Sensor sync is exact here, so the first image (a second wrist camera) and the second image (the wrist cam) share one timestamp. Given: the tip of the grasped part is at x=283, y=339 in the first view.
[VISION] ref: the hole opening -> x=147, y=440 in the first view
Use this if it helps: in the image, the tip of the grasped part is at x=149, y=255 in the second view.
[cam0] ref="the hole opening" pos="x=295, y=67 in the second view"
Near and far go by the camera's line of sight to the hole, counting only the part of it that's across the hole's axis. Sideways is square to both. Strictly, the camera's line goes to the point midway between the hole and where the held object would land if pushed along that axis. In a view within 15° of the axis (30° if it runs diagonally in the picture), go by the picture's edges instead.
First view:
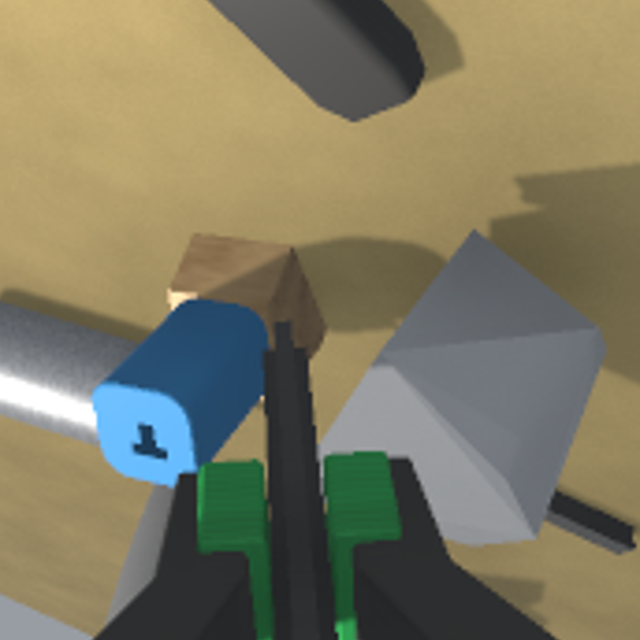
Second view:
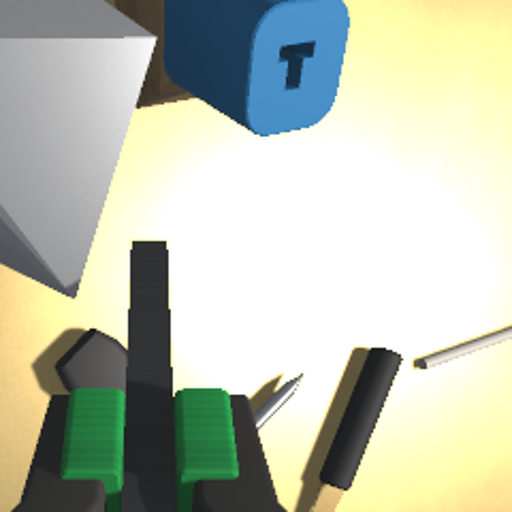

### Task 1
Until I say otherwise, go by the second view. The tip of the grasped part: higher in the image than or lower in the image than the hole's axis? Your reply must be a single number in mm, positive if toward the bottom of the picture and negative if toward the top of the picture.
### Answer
+43.7

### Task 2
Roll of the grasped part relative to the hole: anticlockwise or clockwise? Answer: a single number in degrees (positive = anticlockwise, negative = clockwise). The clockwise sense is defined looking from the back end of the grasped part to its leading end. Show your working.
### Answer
Across its leading end, its midline runs from x=131, y=255 to x=167, y=255
Matched to the hole, that would run from x=131, y=255 to x=167, y=255
So it's rolled about 0°
Answer: 0

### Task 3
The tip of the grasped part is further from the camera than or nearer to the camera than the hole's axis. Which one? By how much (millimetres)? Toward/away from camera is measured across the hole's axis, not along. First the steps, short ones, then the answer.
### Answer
The second view: leading end at x=149, y=255, hole at x=295, y=67
The first view: leading end at x=283, y=339, hole at x=147, y=440
Let g be the gap along the axis, d the offset away from the second view's camera, and s the offset downward in the second view
s ≈ 43.7 mm
In the second view it looks -11.5 mm out along the axis: 0.64 g + 0.75 d - 0.18 s = -11.5
In the first view it looks 5.9 mm across the axis (right is positive): -1.0 d - 0.03 s = 5.9
Solving: g = 2.8 mm, d = -7.2 mm
Answer: 7.2 mm nearer

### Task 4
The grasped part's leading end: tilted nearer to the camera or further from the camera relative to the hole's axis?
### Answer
further
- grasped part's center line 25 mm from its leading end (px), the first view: x=289, y=420
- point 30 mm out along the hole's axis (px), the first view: x=64, y=535
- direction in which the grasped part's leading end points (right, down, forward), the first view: [0.00, -0.55, 0.84]
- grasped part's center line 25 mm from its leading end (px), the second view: x=149, y=329
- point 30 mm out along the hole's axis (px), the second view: x=401, y=118
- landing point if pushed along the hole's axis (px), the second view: x=144, y=249
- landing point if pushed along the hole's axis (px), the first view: x=289, y=332

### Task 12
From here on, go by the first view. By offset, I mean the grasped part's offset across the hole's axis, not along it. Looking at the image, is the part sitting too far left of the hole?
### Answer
No

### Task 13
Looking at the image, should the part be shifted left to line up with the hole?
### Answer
Yes
